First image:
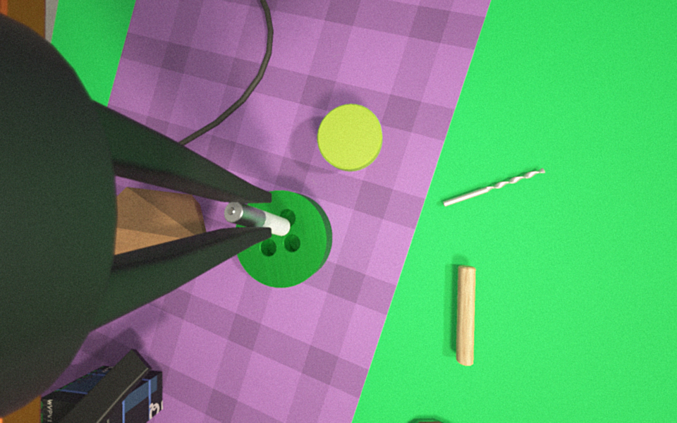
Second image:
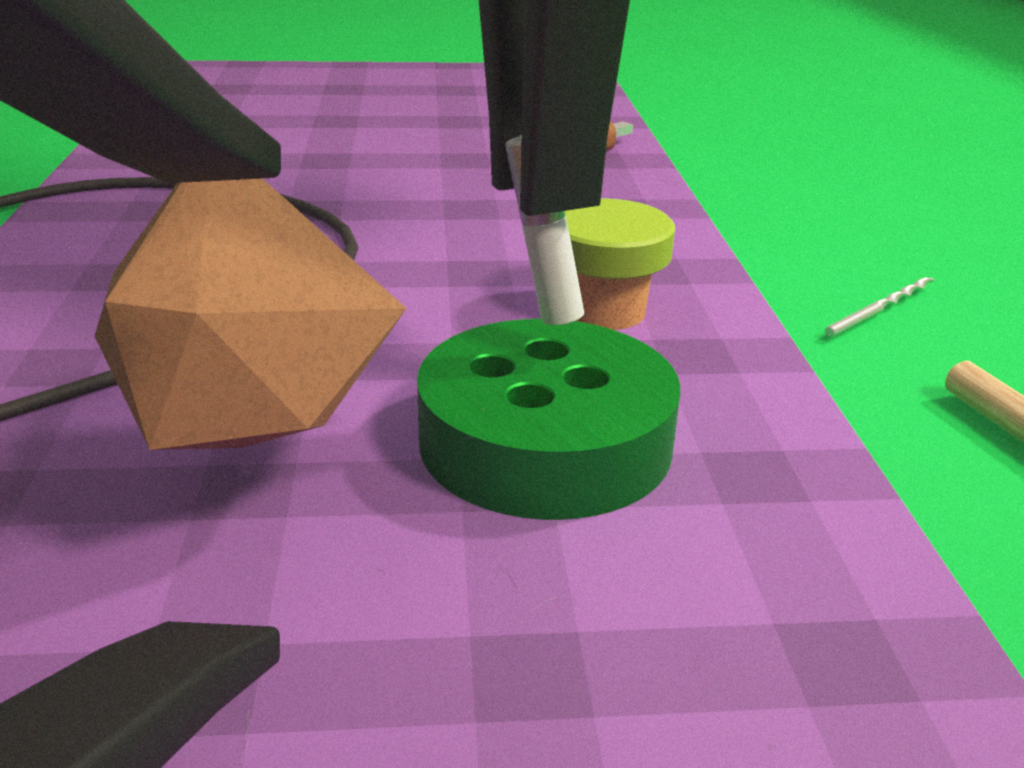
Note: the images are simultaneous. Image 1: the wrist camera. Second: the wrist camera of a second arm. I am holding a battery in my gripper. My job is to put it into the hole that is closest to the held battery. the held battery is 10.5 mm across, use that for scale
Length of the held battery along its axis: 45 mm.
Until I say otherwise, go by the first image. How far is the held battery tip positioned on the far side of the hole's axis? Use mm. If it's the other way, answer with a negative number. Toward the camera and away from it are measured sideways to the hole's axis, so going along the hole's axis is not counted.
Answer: -1.2
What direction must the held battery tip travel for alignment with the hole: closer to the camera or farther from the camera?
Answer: Farther
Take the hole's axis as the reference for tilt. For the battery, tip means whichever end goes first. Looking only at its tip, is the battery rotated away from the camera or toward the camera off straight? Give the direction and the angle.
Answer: Toward the camera, 8.6°
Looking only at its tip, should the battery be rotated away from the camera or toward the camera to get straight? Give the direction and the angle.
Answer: Away from the camera, 8.6°
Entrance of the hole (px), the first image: (286, 218)
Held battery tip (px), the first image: (282, 227)
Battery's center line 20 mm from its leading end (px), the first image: (263, 221)
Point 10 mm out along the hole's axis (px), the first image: (280, 218)
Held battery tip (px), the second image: (563, 317)
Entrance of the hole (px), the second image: (546, 348)
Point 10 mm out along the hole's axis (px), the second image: (548, 313)
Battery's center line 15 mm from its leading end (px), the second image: (551, 259)
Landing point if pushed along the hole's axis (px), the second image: (560, 357)
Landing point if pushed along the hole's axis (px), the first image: (289, 226)
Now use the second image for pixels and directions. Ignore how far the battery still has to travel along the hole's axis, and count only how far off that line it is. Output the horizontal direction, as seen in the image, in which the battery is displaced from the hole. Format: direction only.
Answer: right
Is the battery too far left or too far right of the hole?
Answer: right
